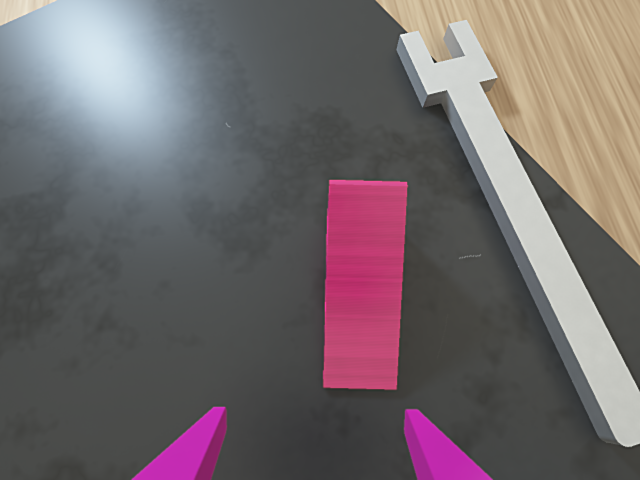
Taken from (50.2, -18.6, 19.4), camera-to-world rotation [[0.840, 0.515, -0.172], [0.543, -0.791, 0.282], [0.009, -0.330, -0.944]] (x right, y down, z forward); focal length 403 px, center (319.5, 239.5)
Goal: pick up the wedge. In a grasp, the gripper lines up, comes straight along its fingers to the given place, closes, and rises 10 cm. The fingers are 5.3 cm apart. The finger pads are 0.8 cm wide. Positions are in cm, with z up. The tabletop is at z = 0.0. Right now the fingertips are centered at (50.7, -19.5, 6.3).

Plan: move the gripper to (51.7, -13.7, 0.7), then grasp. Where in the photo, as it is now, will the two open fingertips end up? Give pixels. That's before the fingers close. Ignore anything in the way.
(344, 307) and (458, 308)

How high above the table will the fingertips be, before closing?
0.7 cm

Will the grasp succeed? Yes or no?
No

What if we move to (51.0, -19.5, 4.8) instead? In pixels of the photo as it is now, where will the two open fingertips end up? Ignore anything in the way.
(240, 419) and (401, 421)

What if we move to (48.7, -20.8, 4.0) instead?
(170, 413) and (322, 415)

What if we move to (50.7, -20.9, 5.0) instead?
(207, 455) and (373, 457)
